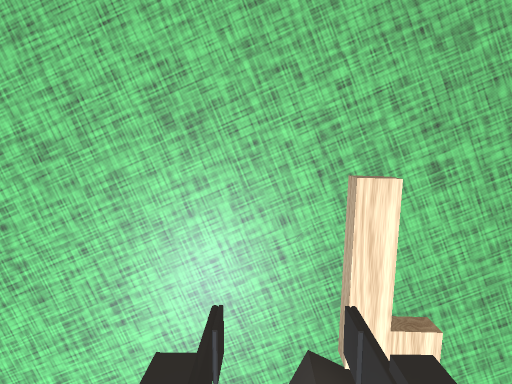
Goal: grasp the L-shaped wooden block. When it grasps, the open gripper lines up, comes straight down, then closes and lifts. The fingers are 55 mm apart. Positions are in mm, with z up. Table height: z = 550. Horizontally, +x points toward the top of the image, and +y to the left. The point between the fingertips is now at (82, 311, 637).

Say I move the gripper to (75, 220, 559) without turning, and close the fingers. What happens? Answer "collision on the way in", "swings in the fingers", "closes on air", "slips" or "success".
collision on the way in
